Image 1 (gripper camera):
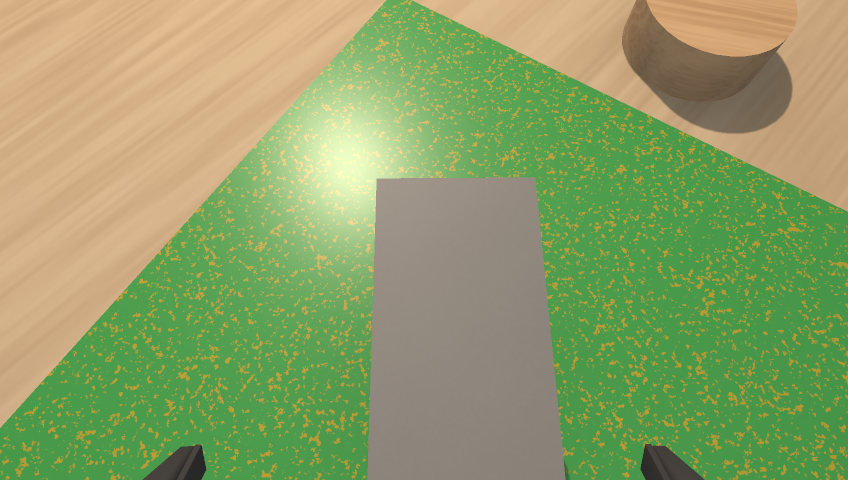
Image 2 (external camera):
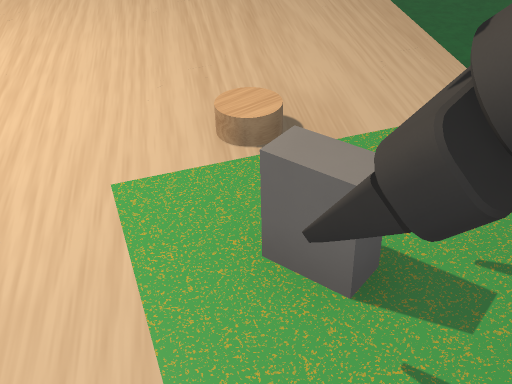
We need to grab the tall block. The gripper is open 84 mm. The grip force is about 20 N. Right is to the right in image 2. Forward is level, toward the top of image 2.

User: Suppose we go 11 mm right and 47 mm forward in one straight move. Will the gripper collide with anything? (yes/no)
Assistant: yes
